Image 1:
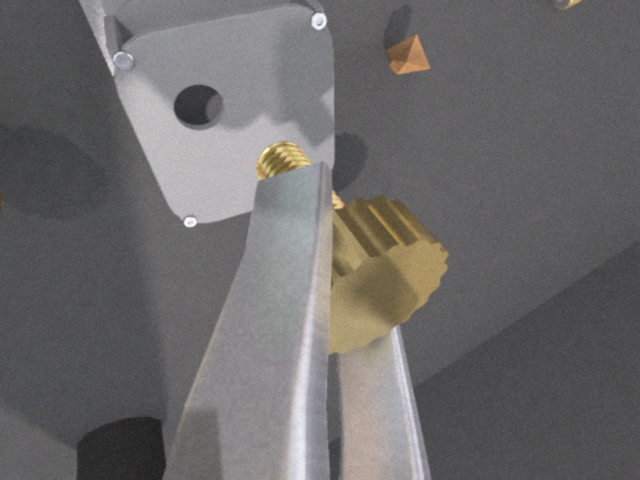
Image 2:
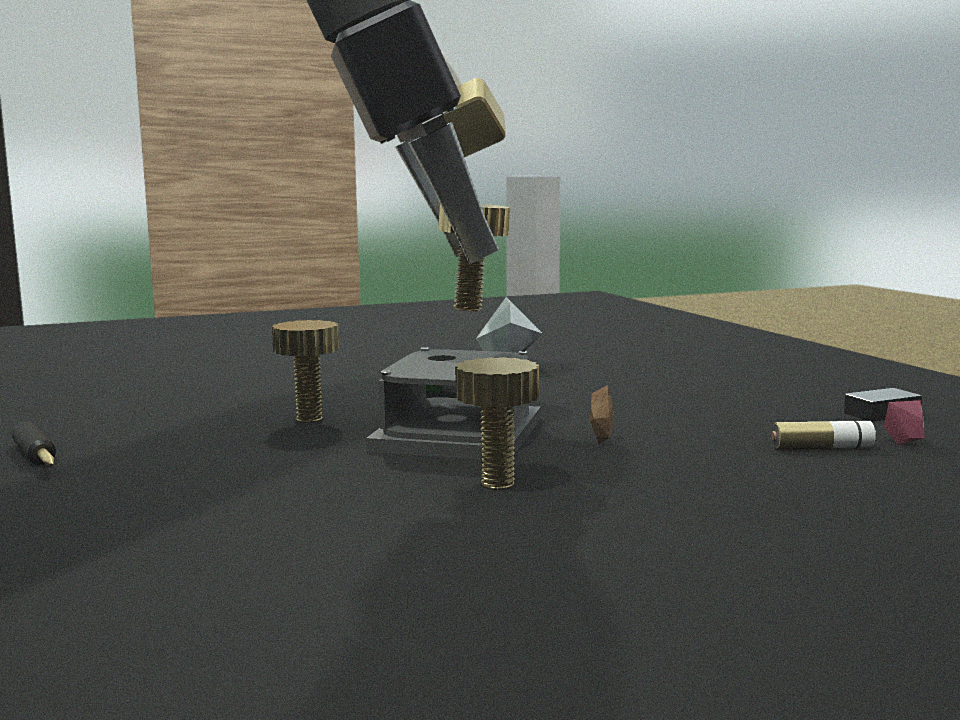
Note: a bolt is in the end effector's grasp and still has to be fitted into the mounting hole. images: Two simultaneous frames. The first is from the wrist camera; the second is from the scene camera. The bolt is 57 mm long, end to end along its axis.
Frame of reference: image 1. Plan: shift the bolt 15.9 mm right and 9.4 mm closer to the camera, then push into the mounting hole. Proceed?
No. That move goes the wrong way. Swing the bolt's tail end 5° left, pivoting on its tip. Shift the bolt 15.9 mm left and 9.4 mm closer to the camera. Then guide it straight in.
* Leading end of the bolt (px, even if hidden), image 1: [278, 162]
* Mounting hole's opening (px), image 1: [199, 108]
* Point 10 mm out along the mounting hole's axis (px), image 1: [205, 124]
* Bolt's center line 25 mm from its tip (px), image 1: [314, 213]
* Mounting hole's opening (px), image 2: [441, 358]
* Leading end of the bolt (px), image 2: [467, 309]
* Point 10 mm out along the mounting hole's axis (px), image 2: [441, 340]
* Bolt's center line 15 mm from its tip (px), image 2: [469, 282]
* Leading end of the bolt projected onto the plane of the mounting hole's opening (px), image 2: [468, 361]
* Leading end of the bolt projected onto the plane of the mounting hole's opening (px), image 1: [253, 113]
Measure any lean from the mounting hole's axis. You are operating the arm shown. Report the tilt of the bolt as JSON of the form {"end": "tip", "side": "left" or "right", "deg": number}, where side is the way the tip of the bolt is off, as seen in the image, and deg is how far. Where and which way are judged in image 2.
{"end": "tip", "side": "left", "deg": 5}
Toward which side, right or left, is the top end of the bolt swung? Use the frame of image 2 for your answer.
right
